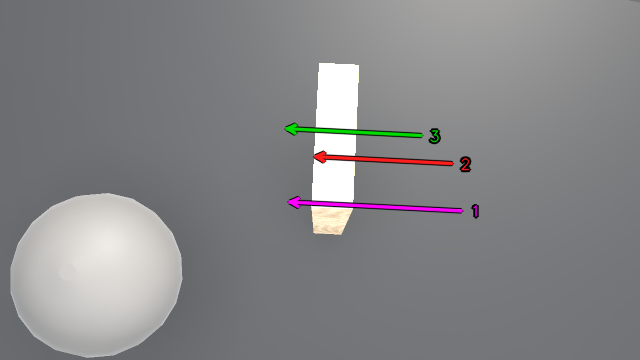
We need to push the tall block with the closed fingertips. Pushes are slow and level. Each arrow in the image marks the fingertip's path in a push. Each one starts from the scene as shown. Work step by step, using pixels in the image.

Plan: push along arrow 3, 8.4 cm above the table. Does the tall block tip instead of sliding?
Center of mass: [332, 164]
Path: [420, 135] to [287, 128]
The push is 8.4 cm up, and the edge of the base is 0.7 cm past the center of mass.
Tipping takes table friction over about 0.1, and most tables have more.
Answer: Yes

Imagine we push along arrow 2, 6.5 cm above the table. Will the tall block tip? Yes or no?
Center of mass: [332, 164]
Path: [451, 163] to [315, 156]
The push is 6.5 cm up, and the edge of the base is 0.6 cm past the center of mass.
Tipping takes table friction over about 0.1, and most tables have more.
Answer: Yes
